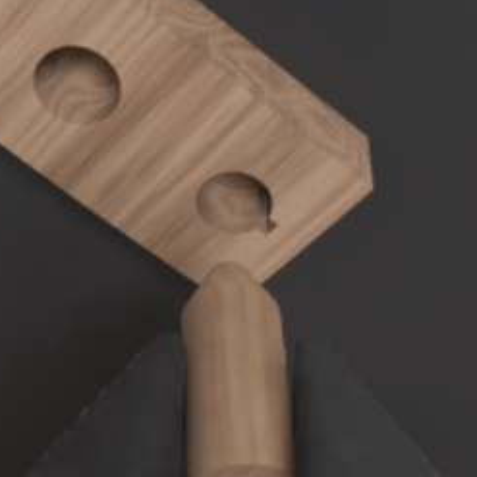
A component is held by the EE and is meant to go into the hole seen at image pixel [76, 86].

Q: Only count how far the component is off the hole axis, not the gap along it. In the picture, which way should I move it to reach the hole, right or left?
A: left
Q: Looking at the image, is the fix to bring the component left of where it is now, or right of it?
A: The fix is to bring it left.
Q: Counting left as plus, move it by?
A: 30.5 mm
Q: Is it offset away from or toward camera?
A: Away
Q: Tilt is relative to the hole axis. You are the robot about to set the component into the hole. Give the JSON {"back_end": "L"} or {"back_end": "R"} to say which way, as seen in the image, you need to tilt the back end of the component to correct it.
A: {"back_end": "L"}
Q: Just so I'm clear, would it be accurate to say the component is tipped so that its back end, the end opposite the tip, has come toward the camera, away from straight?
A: No
